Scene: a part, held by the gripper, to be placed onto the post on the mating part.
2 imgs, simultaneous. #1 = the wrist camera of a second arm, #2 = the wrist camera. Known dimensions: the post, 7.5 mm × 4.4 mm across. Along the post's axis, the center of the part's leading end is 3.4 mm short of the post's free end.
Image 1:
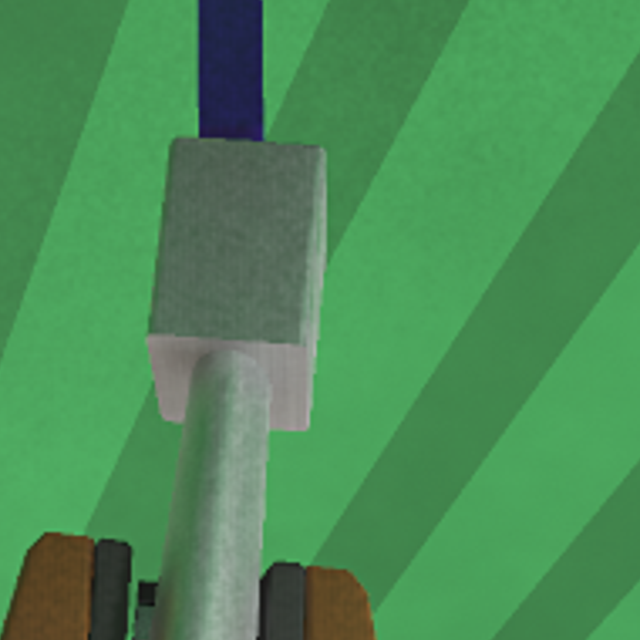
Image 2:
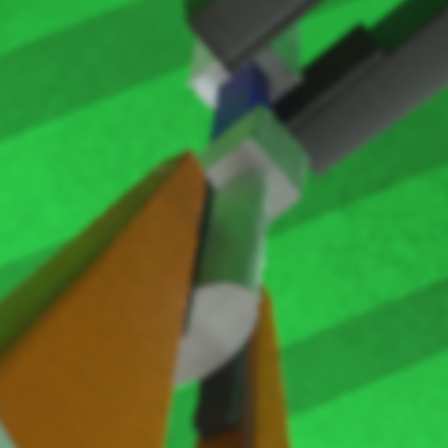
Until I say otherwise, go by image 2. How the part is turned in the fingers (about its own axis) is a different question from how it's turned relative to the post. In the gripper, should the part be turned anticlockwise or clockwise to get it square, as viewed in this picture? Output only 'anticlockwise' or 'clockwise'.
clockwise
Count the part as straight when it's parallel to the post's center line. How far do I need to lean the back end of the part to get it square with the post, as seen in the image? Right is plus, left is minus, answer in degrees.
5°
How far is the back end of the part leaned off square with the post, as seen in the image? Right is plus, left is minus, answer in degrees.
-5°
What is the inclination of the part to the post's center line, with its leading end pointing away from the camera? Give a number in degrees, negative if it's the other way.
+4
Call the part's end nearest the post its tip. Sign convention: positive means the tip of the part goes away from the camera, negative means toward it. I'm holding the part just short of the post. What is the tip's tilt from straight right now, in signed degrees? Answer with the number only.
4
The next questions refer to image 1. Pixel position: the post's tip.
[231, 157]
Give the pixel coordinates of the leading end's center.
[251, 192]
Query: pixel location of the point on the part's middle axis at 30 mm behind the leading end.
[206, 612]
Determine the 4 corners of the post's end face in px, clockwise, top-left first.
[198, 126], [264, 125], [263, 186], [200, 187]
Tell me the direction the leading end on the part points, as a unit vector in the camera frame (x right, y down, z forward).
[0.10, -0.97, 0.22]
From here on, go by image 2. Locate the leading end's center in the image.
[249, 159]
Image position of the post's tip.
[237, 146]
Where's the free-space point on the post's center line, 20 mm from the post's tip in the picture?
[231, 211]
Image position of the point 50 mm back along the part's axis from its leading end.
[193, 325]
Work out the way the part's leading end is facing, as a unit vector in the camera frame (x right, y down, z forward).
[0.13, -0.33, 0.93]
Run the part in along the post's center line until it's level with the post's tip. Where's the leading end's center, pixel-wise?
[250, 148]
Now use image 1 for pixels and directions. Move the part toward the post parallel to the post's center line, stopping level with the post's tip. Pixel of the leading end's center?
[251, 147]
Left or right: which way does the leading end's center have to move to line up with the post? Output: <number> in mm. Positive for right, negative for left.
-1
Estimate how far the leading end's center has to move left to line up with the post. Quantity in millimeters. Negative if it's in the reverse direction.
+1
